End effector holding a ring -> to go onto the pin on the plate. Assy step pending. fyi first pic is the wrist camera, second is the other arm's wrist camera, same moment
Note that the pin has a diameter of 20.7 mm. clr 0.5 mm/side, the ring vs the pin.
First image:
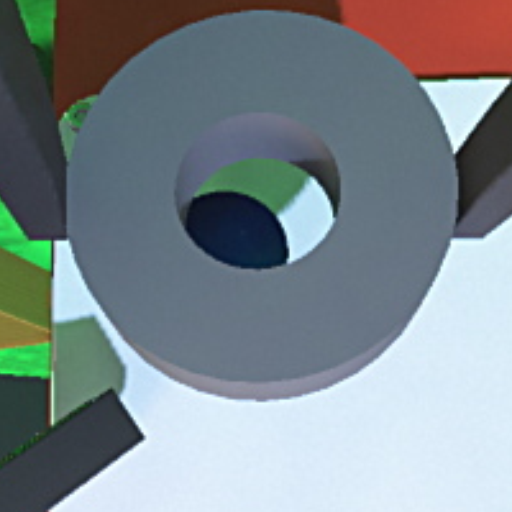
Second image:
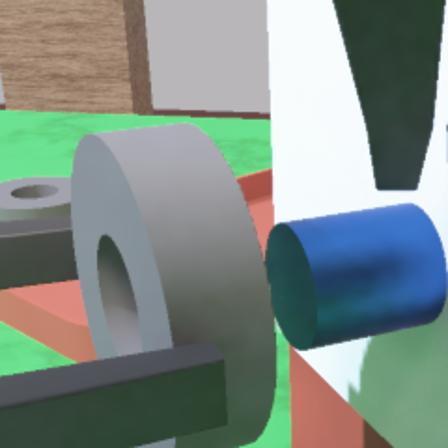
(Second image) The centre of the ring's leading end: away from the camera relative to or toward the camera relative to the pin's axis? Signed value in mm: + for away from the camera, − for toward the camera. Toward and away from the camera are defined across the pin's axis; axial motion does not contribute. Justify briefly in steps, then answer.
The second image: leading end at (209, 287), pin at (289, 287)
The first image: leading end at (259, 227), pin at (222, 252)
Let g be the gap along the axis, d the offset away from the second image's camera, and s the offset downward in the second image
s ≈ -2.4 mm
In the second image it looks 12.5 mm out along the axis: 0.93 g + 0.36 d = 12.5
In the first image it looks 5.4 mm across the axis (right is positive): 0.93 d - 0.38 s = 5.4
Solving: g = 11.6 mm, d = 4.8 mm
Answer: 4.8

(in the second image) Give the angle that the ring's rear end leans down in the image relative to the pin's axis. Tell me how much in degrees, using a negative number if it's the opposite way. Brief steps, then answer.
Leading end at (209, 287)
10 mm back along its center line: (148, 299)
If it were straight, that would be at (147, 298)
The difference has a component of 1.1 px down in the image
At about 6.53 px/mm, that's 1.1 / 6.53 = 0.2 mm
Its rear end leans asin(0.2 / 10) = 1° that way, so its leading end points up in the image
Answer: 1

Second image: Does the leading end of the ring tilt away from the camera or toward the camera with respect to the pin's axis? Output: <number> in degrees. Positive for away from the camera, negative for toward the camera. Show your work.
If it were straight, the ring would be seen about 74° from end-on
It's seen about 72° from end-on
Its rear end leans 74 - 72 = 2° toward the camera, so its leading end points away from the camera
Answer: 2
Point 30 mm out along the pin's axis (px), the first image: (219, 178)
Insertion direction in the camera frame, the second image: [0.89, -0.19, 0.41]
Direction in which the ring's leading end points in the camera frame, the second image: [0.87, -0.21, 0.44]
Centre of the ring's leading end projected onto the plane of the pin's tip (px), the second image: (276, 275)
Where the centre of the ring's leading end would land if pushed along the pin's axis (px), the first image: (257, 252)

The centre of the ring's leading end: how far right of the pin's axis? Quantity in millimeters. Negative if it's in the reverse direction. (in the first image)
5.4

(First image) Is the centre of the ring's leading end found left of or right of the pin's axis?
Right
